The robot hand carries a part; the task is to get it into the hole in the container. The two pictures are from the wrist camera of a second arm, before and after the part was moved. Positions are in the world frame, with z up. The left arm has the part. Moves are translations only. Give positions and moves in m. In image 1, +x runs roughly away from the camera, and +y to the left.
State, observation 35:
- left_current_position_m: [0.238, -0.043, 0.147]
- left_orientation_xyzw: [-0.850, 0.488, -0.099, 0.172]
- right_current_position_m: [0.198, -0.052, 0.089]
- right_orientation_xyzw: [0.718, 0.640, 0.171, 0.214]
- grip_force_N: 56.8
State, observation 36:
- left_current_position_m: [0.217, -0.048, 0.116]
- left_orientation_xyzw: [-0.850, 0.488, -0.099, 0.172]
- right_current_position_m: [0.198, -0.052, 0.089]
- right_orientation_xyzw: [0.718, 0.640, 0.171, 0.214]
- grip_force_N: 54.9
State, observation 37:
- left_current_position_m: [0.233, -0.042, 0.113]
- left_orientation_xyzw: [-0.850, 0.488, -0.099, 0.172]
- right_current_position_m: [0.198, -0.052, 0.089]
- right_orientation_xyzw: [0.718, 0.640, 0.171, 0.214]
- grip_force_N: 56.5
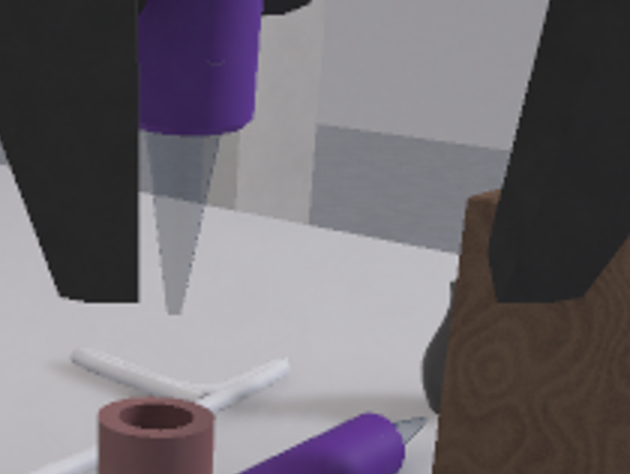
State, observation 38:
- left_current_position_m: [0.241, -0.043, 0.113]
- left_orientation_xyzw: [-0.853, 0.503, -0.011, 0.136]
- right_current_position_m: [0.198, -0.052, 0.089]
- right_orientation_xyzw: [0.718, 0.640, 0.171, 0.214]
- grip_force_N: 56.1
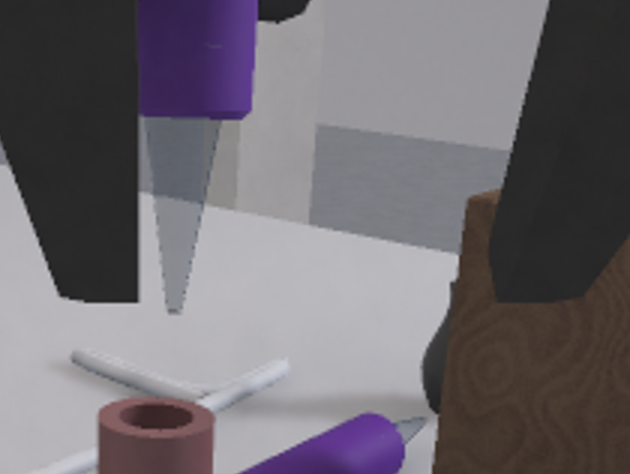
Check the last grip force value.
56.1 N
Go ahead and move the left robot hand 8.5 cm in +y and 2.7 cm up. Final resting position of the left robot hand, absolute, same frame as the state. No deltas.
[0.241, 0.042, 0.140]
